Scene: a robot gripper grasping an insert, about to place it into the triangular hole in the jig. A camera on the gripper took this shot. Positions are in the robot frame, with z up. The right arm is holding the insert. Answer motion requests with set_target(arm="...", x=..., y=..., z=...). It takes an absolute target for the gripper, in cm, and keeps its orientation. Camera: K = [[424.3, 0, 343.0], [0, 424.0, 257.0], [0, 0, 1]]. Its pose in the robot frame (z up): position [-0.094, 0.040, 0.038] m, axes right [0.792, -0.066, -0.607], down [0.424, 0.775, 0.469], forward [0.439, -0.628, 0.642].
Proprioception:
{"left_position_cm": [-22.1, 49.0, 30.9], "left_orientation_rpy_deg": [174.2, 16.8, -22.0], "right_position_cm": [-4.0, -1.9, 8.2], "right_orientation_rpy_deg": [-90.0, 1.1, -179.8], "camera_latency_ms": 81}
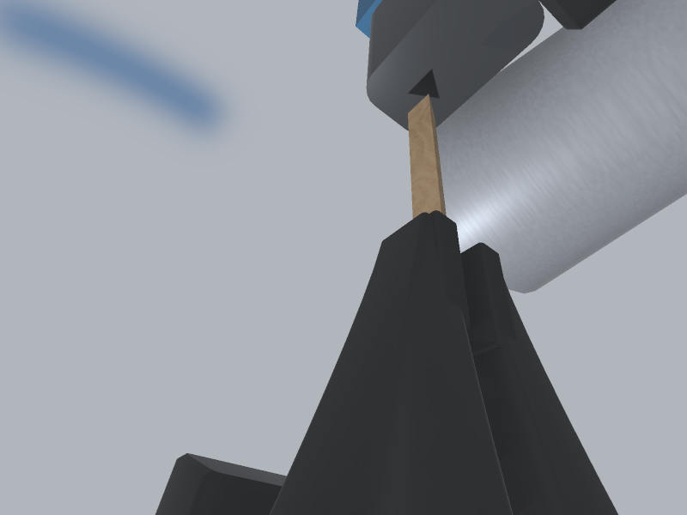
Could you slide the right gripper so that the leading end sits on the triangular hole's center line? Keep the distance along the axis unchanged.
set_target(arm="right", x=-3.9, y=-1.9, z=8.1)
